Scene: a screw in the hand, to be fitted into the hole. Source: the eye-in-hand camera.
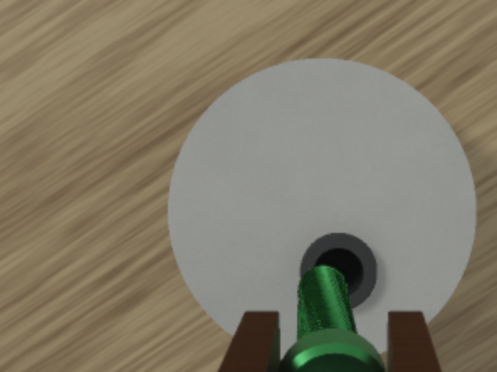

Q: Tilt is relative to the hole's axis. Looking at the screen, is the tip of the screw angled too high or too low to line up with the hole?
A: Too high

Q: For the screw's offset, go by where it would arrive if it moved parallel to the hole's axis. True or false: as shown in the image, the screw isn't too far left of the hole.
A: False

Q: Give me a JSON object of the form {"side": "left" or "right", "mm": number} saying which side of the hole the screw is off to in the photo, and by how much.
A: {"side": "left", "mm": 3}

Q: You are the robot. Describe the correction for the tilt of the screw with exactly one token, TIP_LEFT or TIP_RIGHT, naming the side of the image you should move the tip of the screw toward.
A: TIP_RIGHT

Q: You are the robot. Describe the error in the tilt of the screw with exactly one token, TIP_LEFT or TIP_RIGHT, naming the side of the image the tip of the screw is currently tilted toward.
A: TIP_LEFT
